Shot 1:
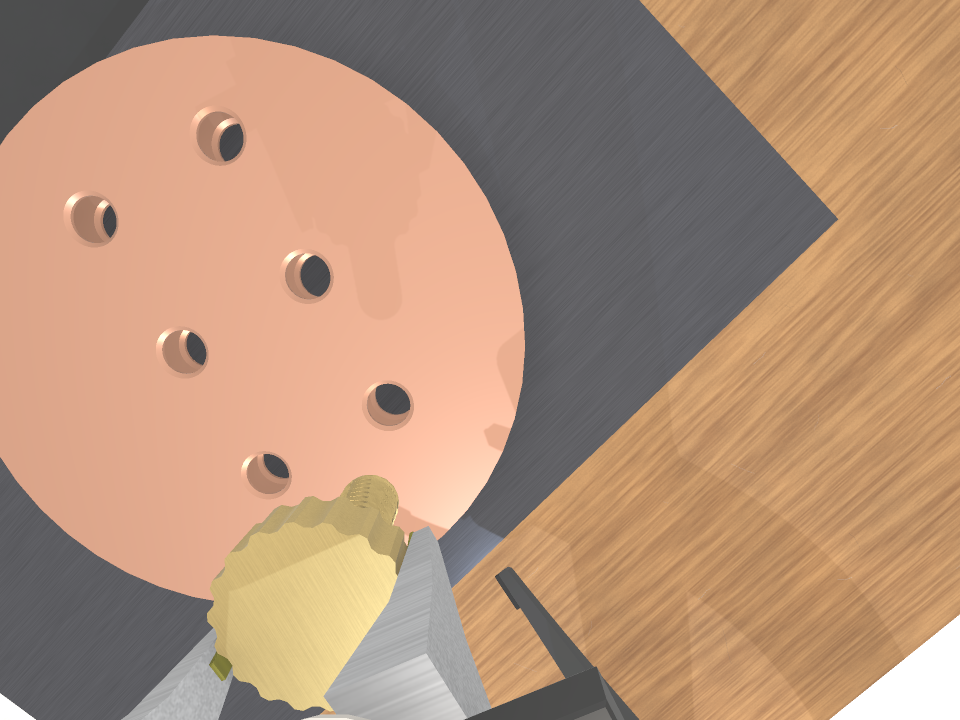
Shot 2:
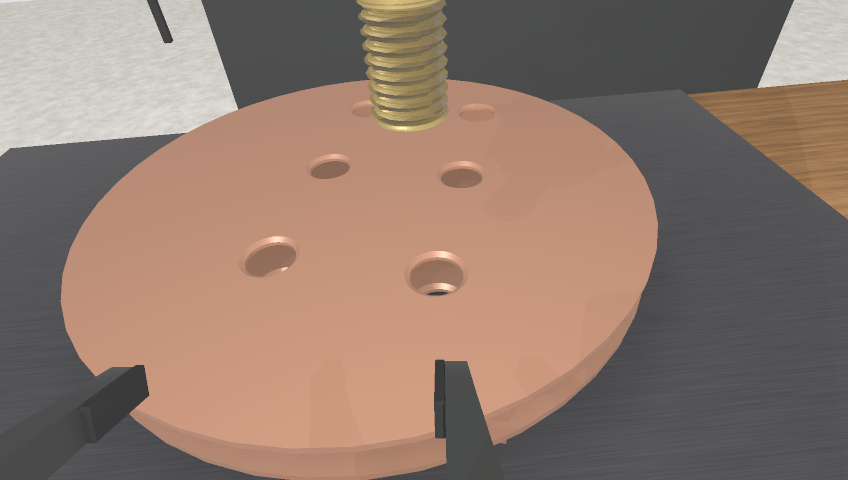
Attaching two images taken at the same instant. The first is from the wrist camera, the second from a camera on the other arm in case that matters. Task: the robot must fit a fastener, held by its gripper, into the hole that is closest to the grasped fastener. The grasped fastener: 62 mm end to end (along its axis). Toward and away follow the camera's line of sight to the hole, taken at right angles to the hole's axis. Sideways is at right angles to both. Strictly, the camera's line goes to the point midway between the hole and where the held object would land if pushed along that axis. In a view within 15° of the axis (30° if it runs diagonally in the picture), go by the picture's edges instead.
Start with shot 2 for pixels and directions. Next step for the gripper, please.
Shift the fastener 4.5 mm right and 15.2 mm to the far side. Then push it straight in.
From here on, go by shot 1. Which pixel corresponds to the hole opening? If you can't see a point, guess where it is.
(387, 405)
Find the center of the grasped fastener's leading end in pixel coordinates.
(371, 500)
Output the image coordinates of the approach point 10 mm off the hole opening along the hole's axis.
(383, 411)
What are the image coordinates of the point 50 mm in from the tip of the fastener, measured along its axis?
(327, 588)
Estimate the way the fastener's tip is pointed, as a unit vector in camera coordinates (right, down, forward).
[0.01, -0.17, 0.98]
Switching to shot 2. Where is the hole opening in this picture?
(436, 272)
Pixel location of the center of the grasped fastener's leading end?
(410, 116)
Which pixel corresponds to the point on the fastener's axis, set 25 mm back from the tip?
(402, 12)
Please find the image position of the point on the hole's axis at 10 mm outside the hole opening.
(435, 253)
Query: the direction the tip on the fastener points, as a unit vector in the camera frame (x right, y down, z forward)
[0.05, 0.77, 0.64]
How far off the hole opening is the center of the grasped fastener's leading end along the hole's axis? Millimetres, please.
72.4 mm
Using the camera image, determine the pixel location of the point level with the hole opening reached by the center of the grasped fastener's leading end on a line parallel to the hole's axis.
(426, 303)
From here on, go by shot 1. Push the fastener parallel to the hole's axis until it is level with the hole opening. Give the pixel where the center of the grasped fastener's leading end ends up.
(403, 434)
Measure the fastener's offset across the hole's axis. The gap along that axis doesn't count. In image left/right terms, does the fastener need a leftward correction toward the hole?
Yes
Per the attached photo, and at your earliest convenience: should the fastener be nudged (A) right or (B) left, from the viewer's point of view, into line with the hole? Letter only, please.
B
